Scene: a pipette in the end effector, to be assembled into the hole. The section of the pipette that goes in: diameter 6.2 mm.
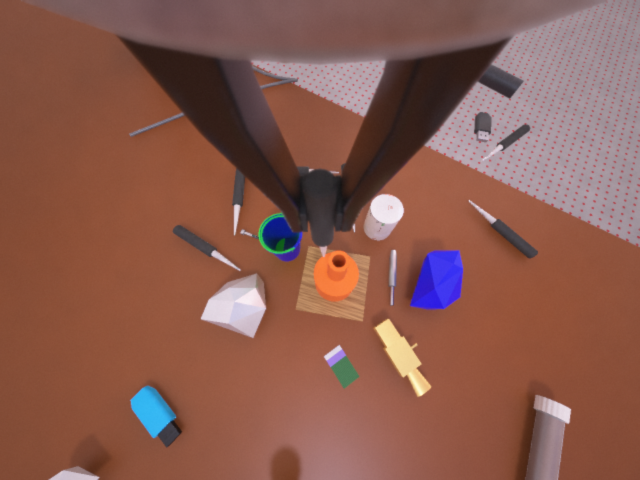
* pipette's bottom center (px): [323, 256]
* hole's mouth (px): [339, 260]
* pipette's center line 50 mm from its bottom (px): [321, 222]
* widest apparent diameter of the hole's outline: 14 px
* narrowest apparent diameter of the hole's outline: 13 px
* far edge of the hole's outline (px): [339, 254]
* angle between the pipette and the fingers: 1°
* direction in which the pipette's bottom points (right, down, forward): [0.00, 0.33, 0.94]
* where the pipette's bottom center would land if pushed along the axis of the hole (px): [323, 263]
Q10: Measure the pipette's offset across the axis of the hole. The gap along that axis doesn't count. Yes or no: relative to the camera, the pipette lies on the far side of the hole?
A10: No
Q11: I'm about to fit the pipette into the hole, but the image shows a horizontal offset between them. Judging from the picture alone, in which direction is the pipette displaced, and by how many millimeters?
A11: Left, 9.9 mm.
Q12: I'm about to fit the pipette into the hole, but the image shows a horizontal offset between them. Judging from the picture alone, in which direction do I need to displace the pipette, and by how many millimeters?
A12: Right, 9.9 mm.
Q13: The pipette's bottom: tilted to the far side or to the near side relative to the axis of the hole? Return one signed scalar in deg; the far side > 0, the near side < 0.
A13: 1
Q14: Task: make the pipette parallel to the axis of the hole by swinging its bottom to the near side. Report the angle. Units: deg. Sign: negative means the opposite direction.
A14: 1
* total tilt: 1°
